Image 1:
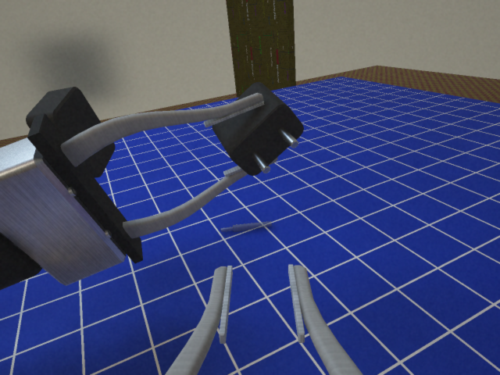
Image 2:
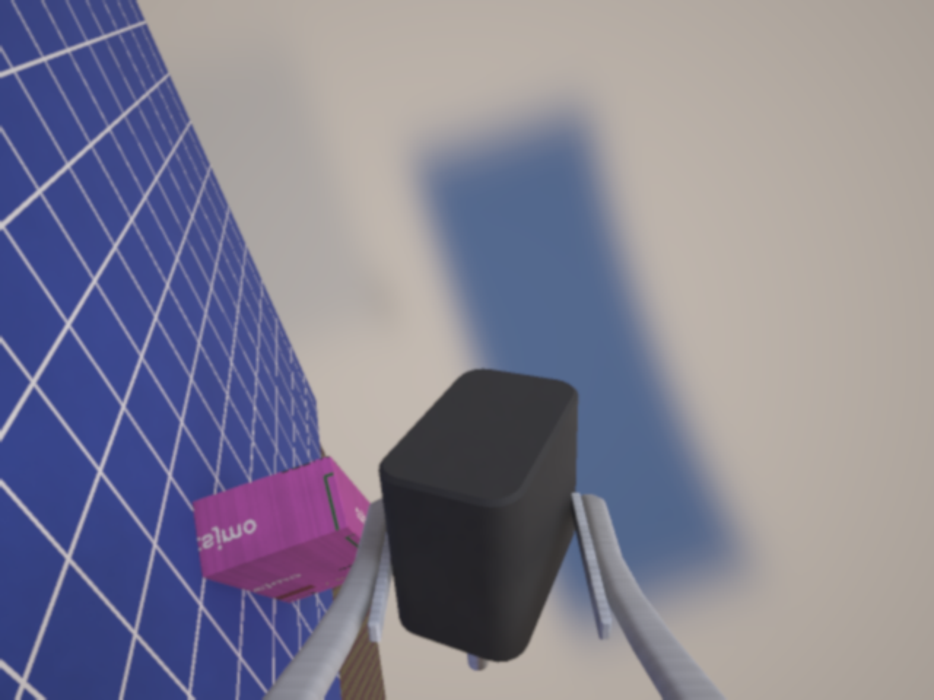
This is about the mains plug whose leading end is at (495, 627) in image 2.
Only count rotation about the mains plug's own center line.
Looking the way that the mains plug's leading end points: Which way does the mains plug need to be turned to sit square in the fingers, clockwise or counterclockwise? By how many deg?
23.3° counterclockwise
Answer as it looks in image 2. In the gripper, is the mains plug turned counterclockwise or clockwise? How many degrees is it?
23.3° clockwise
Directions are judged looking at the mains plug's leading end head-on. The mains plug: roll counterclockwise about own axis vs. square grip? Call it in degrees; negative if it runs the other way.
23.3
